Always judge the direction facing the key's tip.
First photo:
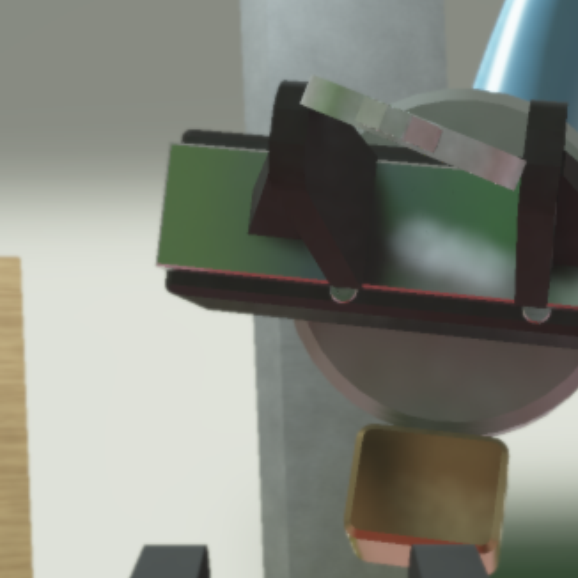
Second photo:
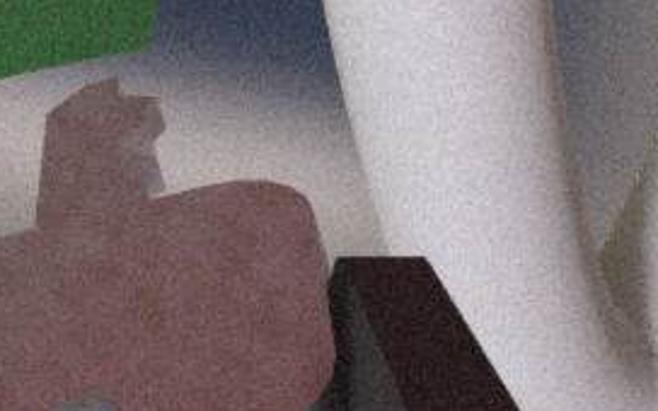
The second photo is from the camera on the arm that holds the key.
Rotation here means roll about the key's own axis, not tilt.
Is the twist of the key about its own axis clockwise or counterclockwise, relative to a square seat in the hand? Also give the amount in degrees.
Clockwise, 17°
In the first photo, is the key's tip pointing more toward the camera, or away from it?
Toward
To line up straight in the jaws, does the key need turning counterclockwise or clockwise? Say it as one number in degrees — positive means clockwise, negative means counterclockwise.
-17
